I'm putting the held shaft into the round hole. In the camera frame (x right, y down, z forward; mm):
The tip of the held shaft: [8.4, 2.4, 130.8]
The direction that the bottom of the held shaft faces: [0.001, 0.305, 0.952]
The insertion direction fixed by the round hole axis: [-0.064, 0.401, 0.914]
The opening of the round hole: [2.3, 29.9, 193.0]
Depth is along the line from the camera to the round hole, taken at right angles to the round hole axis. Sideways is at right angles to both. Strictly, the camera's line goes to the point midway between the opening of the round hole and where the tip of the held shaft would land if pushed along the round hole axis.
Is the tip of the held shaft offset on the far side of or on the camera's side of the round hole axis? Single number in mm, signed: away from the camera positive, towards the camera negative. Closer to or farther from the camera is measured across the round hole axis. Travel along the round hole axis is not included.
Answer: 0.7

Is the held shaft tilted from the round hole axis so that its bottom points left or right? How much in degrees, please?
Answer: right, 2°

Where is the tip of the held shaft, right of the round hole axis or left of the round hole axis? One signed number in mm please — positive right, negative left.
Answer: 1.6

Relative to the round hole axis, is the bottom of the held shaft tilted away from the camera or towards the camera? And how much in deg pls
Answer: away, 7°
